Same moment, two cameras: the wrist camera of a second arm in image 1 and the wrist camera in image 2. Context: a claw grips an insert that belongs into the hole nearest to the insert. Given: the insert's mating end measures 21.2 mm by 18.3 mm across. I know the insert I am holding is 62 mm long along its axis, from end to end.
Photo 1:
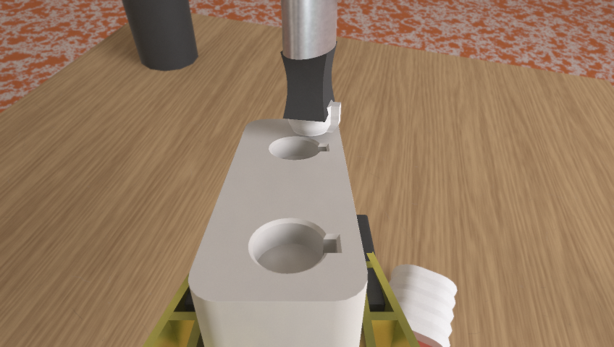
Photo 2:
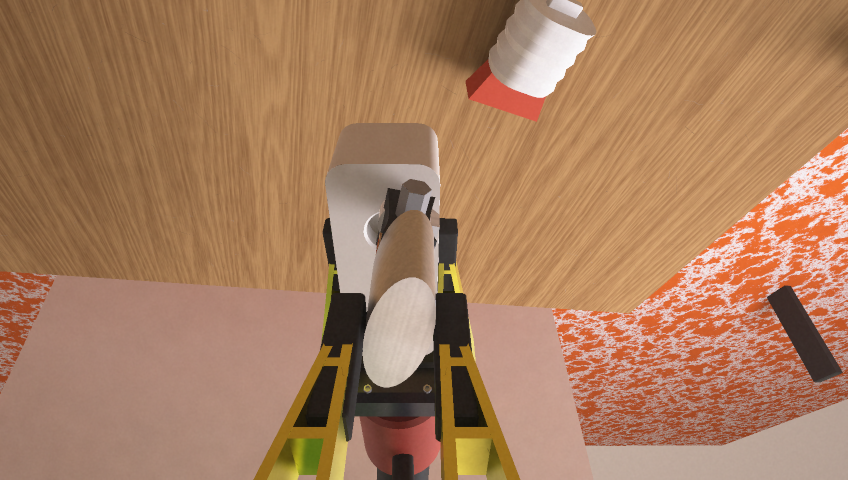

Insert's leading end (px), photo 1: [310, 128]
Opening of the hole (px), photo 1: [295, 147]
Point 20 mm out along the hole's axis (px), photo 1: [294, 97]
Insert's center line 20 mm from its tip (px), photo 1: [310, 81]
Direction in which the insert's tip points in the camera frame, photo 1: [0.00, 0.86, 0.51]
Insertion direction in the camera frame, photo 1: [0.00, 0.86, 0.51]
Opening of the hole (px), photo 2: [390, 232]
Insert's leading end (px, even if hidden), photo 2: [405, 207]
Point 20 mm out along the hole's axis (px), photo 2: [387, 266]
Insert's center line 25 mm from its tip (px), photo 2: [402, 250]
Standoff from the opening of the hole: 2.3 mm
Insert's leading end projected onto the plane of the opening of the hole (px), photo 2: [405, 204]
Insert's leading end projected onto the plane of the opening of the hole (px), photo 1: [310, 133]
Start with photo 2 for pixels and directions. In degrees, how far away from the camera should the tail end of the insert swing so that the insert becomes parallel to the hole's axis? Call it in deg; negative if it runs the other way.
-0.2
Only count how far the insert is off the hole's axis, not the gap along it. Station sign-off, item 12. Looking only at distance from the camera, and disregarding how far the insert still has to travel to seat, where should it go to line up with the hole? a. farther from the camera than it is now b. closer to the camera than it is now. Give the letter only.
a
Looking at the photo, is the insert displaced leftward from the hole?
No
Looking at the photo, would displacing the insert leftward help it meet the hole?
Yes
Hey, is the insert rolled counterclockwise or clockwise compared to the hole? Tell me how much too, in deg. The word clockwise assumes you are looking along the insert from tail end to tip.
Clockwise, 12.8 deg
